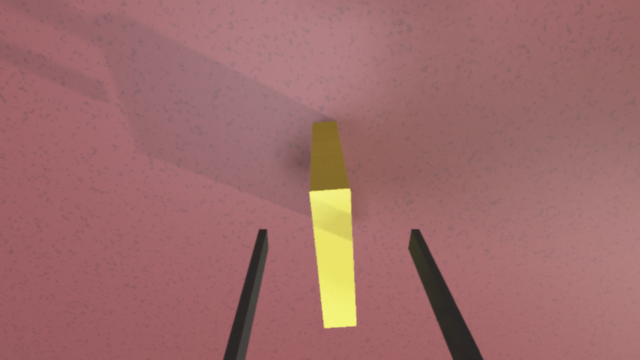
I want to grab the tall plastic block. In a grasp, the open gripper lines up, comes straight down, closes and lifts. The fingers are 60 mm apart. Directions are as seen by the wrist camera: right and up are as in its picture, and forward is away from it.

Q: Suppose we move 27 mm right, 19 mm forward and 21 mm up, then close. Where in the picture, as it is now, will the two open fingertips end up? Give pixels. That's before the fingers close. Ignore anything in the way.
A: [329, 187] and [453, 187]

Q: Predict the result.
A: A finger hits the tall plastic block on the way in.
